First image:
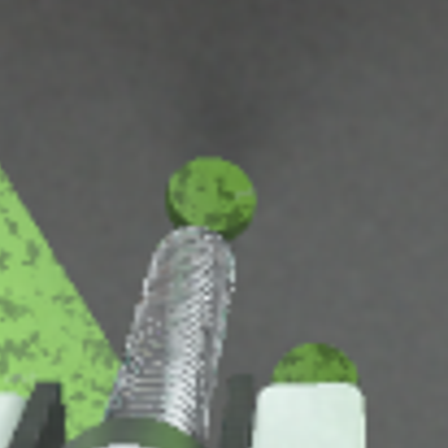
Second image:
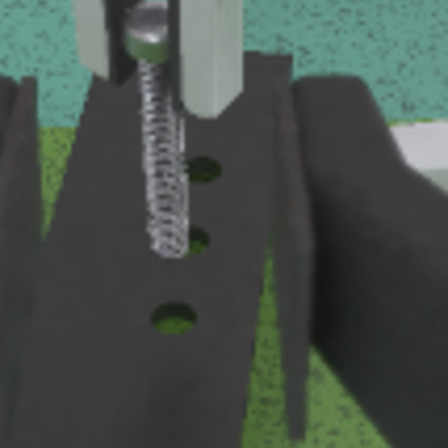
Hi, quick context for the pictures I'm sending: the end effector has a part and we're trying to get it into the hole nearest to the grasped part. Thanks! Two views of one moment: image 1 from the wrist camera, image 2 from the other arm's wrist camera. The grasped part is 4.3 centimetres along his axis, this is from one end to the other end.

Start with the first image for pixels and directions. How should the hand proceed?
It's lined up and straight, so slide it straight in.
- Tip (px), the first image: [195, 263]
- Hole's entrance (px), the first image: [210, 201]
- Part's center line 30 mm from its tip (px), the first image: [153, 429]
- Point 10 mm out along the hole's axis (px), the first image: [201, 238]
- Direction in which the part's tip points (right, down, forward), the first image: [-0.03, -0.34, 0.94]
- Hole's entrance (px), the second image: [173, 317]
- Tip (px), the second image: [169, 246]
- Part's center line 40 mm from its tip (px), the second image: [157, 36]
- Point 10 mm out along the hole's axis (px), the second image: [171, 274]
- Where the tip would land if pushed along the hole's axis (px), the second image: [173, 317]
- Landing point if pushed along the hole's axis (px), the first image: [210, 201]
